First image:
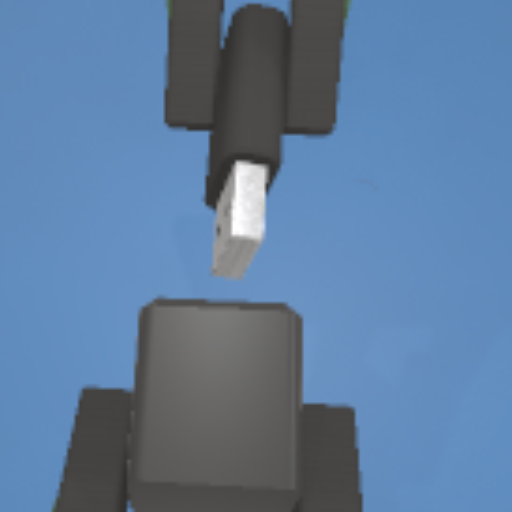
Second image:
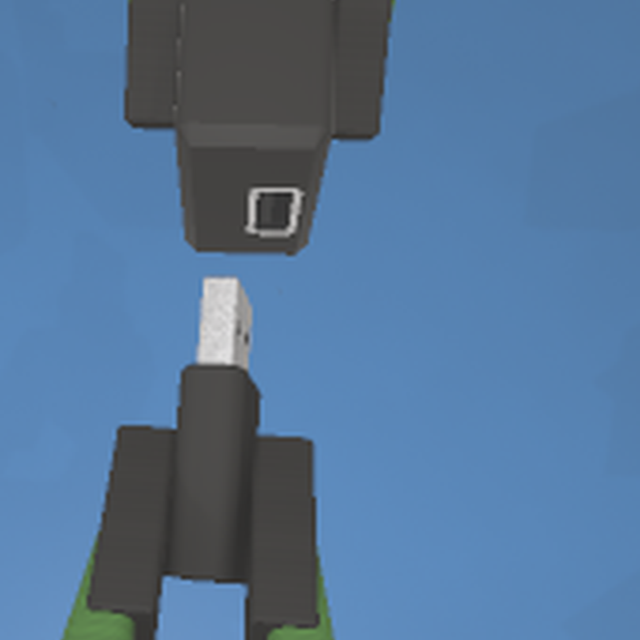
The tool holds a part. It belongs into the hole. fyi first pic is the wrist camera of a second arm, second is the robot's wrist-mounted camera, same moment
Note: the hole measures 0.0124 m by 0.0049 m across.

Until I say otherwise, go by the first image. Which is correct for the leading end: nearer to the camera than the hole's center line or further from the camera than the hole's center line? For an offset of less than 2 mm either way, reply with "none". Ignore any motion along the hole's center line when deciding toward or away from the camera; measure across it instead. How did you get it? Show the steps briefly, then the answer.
The first image: leading end at (236, 259), hole at (190, 354)
The second image: leading end at (229, 292), hole at (273, 212)
Let g be the gap along the axis, d the offset away from the first image's camera, and s the offset to the right in the first image
s ≈ 5.8 mm
In the first image it looks 13.5 mm out along the axis: 0.93 g - 0.38 d + 0.01 s = 13.5
In the second image it looks 10.5 mm out along the axis: 0.9 g + 0.43 d - 0.03 s = 10.5
Solving: g = 13.3 mm, d = -2.9 mm
Final answer: nearer
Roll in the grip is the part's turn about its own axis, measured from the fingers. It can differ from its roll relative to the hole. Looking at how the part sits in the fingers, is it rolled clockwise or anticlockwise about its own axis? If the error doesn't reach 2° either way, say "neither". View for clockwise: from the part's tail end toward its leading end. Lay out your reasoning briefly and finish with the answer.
Across its leading end, its midline runs from (220, 256) to (251, 261)
Square in the fingers, that would run from (219, 258) to (252, 260)
So it's rolled about 12° anticlockwise
Final answer: anticlockwise
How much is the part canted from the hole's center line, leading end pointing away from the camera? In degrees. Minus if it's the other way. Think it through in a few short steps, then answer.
Leading end at (236, 259)
30 mm back along its center line: (248, 86)
If it were straight, that would be at (242, 82)
The difference has a component of 2.8 px further from the camera
At about 4.33 px/mm, that's 2.8 / 4.33 = 0.6 mm
Its tail end leans asin(0.6 / 30) = 1° that way, so its leading end points nearer to the camera
Final answer: -1
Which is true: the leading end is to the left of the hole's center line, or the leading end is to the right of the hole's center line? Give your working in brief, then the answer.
Leading end at (236, 259), hole at (190, 354)
Gap along the axis ≈ 13.3 mm
Pushed straight in, it lands at (233, 347)
Its miss has a component of 42.7 px to the right
Scale that way ≈ 7.41 px/mm
Offset = 42.7 / 7.41 = 5.8 mm
Final answer: right
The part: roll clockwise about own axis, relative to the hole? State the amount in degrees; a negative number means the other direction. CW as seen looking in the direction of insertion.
-11
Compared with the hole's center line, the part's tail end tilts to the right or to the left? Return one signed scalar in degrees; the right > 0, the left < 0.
2
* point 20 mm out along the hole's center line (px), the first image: (196, 226)
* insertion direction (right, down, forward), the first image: [-0.07, 0.93, -0.37]
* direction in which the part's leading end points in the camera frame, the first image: [-0.10, 0.92, -0.38]
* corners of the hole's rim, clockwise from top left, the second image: (257, 191), (294, 192), (287, 231), (254, 230)
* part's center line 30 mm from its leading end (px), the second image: (212, 517)
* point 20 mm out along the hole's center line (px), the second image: (269, 349)
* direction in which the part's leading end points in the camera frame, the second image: [0.08, -0.98, 0.21]
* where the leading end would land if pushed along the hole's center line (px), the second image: (232, 201)
